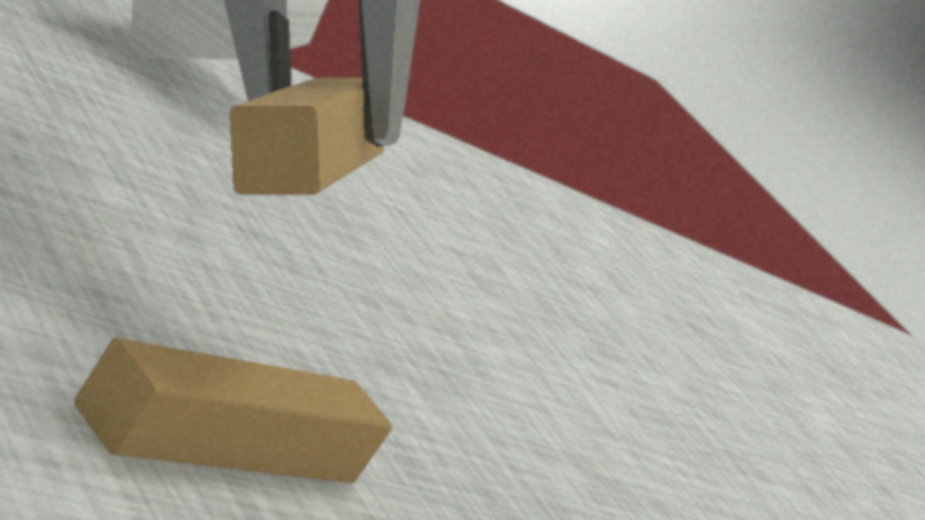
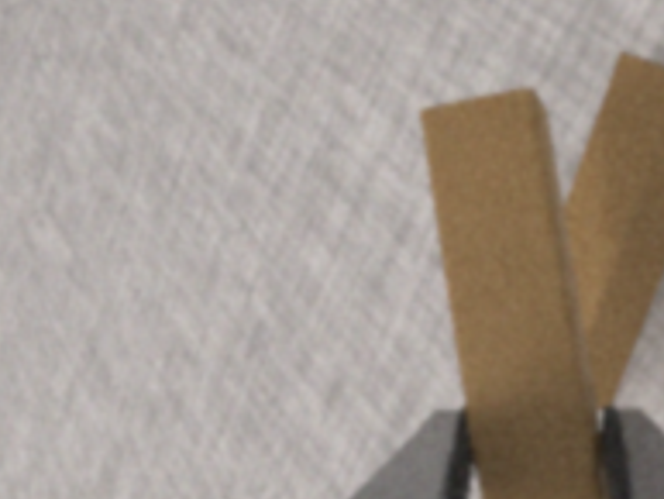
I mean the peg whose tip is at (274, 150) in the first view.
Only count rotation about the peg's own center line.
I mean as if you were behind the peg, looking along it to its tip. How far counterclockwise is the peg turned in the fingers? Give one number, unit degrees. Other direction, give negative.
8.3
